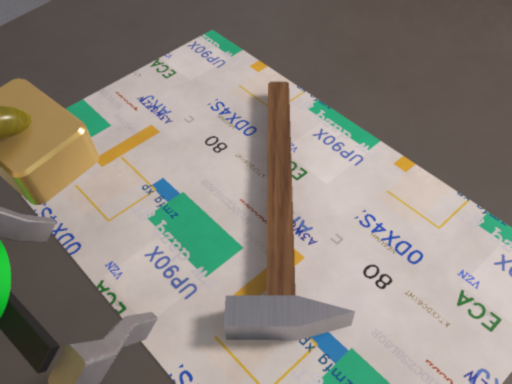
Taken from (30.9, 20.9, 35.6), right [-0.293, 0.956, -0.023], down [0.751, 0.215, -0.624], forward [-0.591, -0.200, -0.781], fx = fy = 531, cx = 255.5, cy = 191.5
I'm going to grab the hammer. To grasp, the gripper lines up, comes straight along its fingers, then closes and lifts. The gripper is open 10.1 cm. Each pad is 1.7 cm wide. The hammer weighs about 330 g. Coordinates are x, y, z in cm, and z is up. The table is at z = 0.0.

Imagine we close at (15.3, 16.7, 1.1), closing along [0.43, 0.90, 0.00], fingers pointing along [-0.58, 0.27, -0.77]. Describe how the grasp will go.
It's held firmly, and lifts cleanly.
